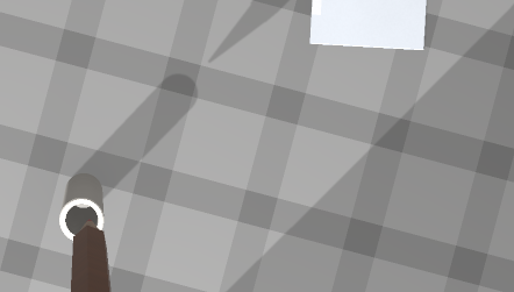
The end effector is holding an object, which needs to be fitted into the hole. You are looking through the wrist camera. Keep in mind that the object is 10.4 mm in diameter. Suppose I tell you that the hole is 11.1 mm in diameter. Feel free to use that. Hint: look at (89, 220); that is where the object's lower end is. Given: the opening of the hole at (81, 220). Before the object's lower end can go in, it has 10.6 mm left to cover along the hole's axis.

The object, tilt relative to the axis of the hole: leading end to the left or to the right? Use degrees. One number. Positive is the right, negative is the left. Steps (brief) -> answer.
Leading end at (89, 220)
50 mm back along its center line: (91, 274)
If it were straight, that would be at (88, 269)
The difference has a component of 2.9 px to the right
At about 3.94 px/mm, that's 2.9 / 3.94 = 0.7 mm
Its tail end leans asin(0.7 / 50) = 1° that way, so its leading end points to the left
Answer: -1
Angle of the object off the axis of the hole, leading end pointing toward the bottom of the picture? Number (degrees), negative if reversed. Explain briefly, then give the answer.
Leading end at (89, 220)
50 mm back along its center line: (91, 274)
If it were straight, that would be at (88, 269)
The difference has a component of 5.6 px toward the bottom of the picture
At about 3.94 px/mm, that's 5.6 / 3.94 = 1.4 mm
Its tail end leans asin(1.4 / 50) = 2° that way, so its leading end points toward the top of the picture
Answer: -2
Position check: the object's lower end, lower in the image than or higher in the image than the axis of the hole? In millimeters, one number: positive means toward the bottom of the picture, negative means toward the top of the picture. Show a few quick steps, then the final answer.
Leading end at (89, 220), hole at (81, 220)
Gap along the axis ≈ 10.6 mm
Pushed straight in, it lands at (89, 212)
Its miss has a component of 7.5 px toward the top of the picture
Scale that way ≈ 2.97 px/mm
Offset = 7.5 / 2.97 = 2.5 mm
Answer: -2.5
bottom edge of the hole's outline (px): (81, 236)
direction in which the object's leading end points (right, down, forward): [-0.01, -0.03, 1.00]
